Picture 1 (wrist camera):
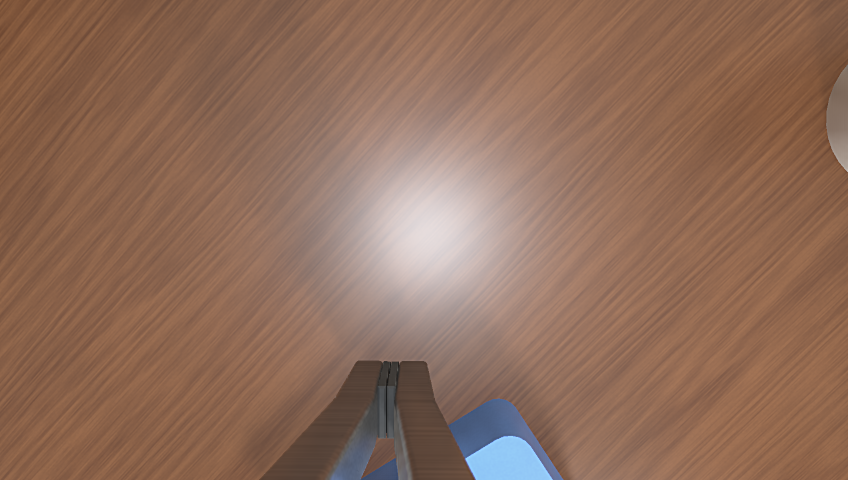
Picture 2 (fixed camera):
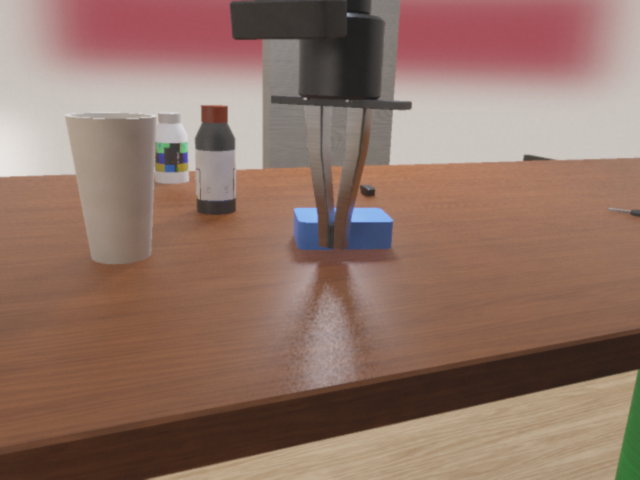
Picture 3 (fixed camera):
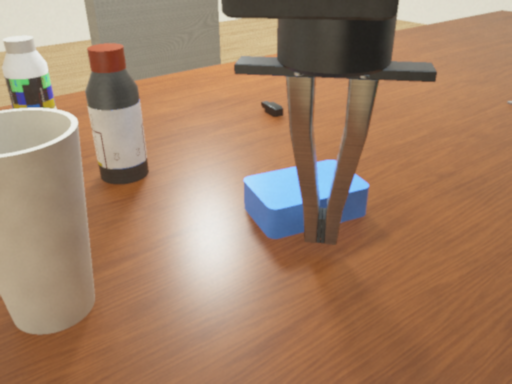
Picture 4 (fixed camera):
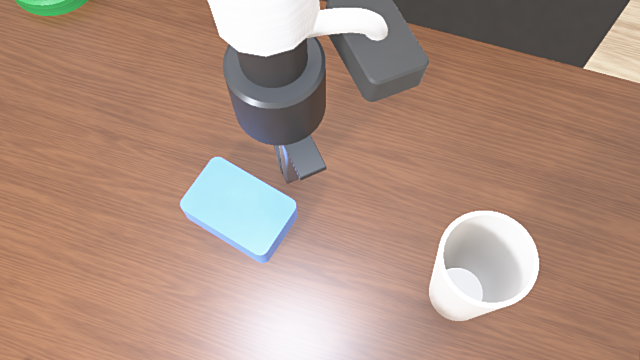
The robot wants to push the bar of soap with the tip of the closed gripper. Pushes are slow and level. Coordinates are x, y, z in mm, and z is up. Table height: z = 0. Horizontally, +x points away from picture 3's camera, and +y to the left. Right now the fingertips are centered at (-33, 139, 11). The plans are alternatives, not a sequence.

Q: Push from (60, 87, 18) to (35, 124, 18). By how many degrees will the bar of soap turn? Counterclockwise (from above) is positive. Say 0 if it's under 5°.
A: 0

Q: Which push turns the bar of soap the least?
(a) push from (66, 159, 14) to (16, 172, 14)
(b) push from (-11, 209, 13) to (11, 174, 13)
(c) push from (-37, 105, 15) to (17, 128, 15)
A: (b)

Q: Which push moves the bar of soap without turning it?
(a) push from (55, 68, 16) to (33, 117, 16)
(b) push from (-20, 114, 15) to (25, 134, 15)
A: (a)

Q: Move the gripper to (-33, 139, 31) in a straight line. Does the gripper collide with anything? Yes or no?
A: No

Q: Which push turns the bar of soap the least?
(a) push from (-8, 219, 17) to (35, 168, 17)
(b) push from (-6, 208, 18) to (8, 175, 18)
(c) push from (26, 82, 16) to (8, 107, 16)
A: (b)

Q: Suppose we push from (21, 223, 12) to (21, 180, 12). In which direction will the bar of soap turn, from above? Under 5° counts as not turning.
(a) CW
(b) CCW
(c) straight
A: c

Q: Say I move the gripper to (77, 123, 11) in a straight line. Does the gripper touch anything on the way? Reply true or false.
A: true

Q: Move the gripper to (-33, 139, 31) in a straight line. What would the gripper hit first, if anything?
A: Nothing
